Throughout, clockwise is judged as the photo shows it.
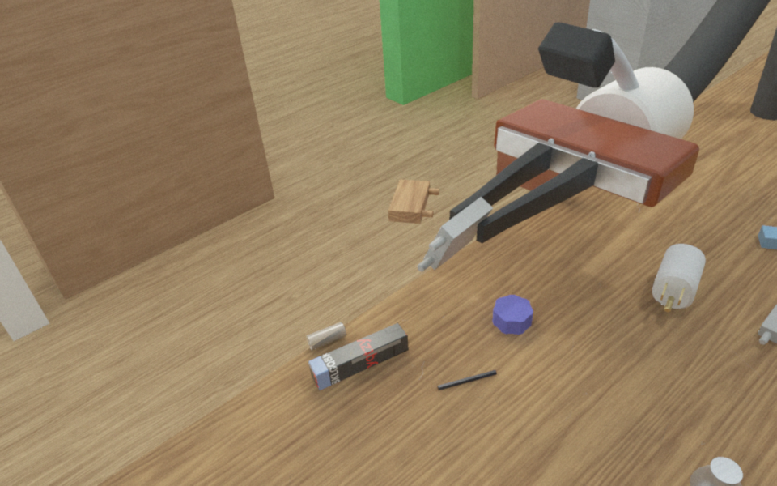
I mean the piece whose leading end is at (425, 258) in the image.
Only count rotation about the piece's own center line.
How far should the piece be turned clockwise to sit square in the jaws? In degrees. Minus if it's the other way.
-25.3
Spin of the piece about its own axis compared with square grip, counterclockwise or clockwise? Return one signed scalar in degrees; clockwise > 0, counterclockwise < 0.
25.3
